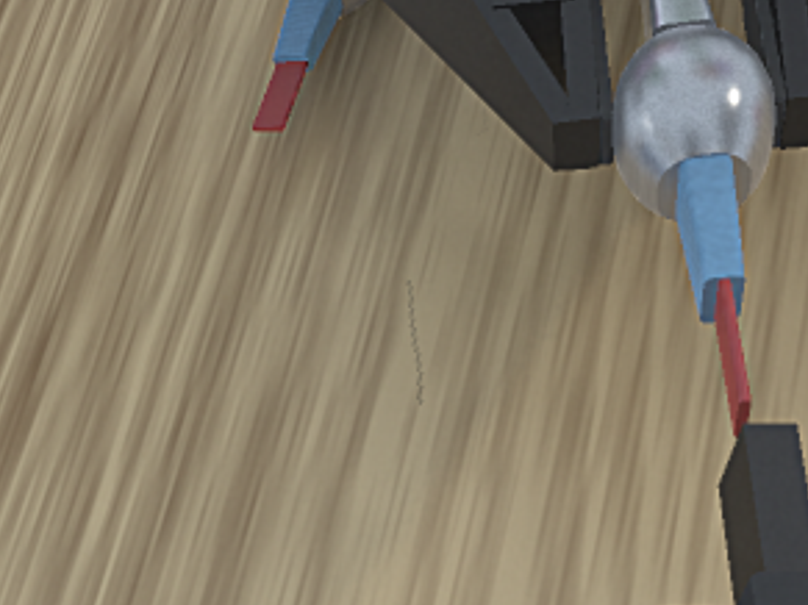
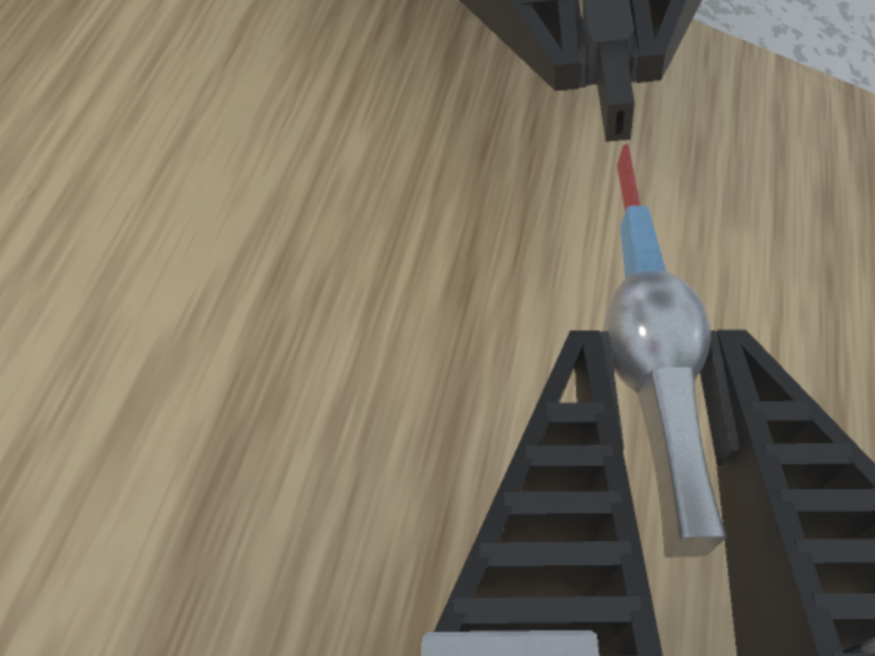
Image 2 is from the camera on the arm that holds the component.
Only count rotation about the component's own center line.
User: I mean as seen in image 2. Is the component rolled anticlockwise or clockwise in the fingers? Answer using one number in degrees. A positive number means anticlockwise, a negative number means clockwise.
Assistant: 0
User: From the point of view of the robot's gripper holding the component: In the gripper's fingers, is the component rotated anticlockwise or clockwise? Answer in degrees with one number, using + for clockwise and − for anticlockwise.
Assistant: 0
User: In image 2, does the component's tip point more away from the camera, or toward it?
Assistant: Away
